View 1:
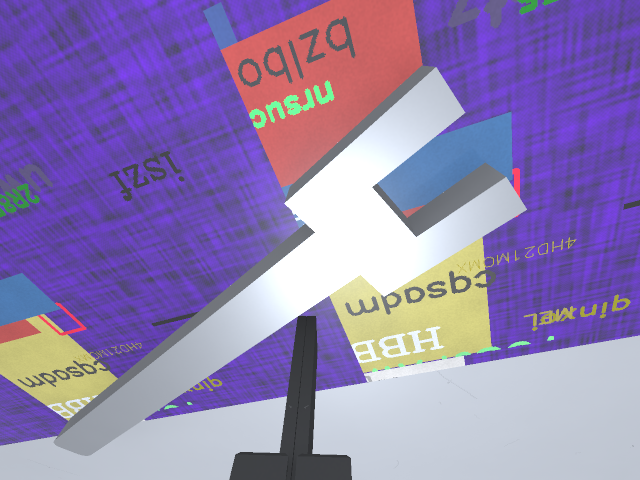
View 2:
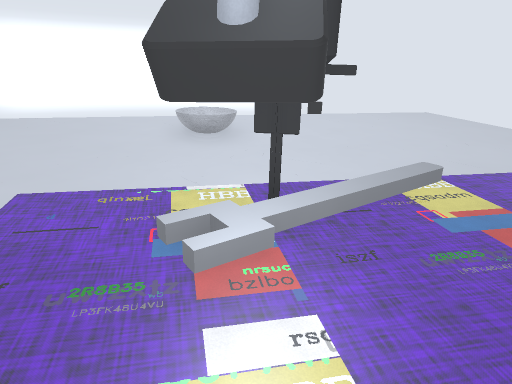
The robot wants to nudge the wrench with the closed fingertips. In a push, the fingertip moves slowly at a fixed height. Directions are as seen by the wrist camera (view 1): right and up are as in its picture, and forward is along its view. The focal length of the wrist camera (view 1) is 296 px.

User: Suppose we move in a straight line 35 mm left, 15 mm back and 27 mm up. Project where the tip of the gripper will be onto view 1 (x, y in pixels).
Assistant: [210, 272]

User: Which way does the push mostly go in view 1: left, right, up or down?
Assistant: left

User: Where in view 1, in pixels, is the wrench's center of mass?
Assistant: [217, 334]

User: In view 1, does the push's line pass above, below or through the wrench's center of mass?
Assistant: Above it

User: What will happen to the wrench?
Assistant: It slides, and turns counterclockwise by about 15° (seen from above).

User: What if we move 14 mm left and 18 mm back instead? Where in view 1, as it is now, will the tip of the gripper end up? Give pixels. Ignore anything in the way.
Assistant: [266, 348]
